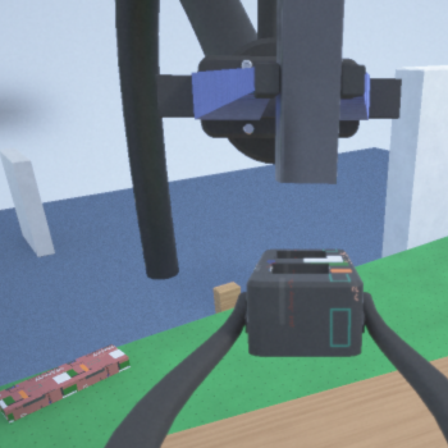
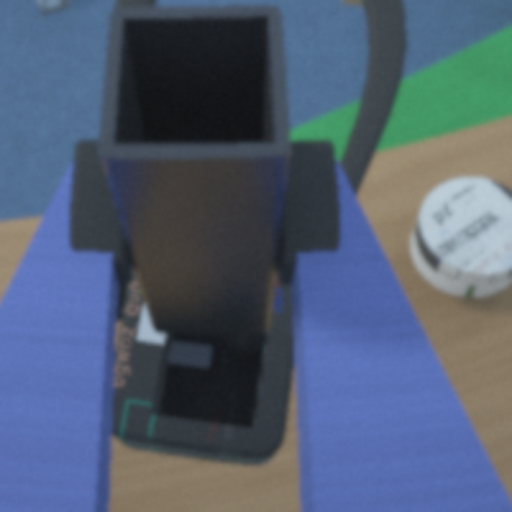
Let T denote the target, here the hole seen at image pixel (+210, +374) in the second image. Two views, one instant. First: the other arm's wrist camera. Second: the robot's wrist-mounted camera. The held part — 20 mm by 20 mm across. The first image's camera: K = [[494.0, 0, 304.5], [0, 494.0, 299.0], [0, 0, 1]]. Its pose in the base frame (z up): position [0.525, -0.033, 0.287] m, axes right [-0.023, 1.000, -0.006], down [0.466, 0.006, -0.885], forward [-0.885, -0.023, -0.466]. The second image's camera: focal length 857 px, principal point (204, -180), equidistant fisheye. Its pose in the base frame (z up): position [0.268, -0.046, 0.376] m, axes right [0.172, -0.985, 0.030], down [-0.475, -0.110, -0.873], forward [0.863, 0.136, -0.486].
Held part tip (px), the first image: (304, 181)
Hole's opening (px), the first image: (300, 254)
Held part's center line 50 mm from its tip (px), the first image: (308, 28)
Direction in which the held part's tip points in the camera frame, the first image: [-0.03, 0.96, 0.28]
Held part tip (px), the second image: (210, 280)
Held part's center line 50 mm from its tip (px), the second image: (200, 151)
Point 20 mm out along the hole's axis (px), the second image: (209, 355)
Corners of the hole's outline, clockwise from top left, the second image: (167, 320), (268, 333), (255, 428), (150, 413)
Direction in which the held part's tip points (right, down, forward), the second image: [0.03, 0.77, 0.64]
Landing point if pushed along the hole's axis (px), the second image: (211, 318)
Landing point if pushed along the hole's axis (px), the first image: (304, 259)
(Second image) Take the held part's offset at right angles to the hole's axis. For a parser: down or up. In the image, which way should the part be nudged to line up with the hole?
down
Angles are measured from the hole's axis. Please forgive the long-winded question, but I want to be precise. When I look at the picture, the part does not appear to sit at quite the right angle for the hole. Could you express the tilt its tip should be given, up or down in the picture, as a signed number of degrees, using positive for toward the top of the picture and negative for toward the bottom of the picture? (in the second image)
+3°
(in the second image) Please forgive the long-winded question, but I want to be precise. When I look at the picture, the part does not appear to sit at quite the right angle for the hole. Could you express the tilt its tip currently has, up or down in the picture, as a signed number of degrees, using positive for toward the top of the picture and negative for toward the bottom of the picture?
-3°
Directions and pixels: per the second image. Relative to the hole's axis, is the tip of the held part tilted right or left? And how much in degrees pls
Right, 1°
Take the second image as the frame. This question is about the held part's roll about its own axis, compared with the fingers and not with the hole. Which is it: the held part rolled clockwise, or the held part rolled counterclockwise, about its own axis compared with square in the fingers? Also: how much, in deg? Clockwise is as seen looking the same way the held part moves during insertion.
0°
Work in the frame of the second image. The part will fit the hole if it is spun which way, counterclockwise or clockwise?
clockwise
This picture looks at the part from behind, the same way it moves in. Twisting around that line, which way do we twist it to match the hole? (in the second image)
Clockwise.
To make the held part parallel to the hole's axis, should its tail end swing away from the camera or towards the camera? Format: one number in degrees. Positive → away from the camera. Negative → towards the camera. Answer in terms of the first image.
3
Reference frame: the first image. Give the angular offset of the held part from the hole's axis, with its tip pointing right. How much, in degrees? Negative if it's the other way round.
-2
